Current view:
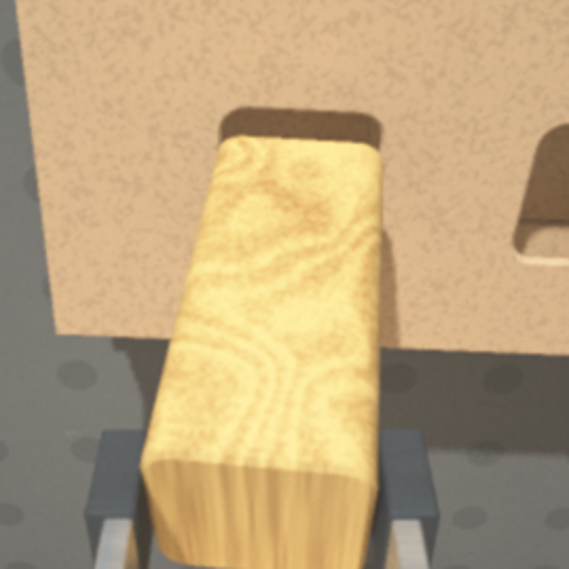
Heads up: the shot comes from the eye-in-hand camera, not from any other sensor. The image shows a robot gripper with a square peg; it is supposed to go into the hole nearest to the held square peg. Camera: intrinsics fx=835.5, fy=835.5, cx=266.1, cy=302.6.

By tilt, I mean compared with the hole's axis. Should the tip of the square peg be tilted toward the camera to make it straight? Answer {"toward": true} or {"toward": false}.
{"toward": false}
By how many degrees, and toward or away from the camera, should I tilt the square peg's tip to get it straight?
10 degrees, away from the camera.
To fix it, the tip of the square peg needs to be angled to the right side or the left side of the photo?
It needs to be angled to the left side.
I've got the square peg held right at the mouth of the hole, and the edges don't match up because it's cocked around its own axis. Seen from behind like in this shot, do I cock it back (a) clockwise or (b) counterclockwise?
a
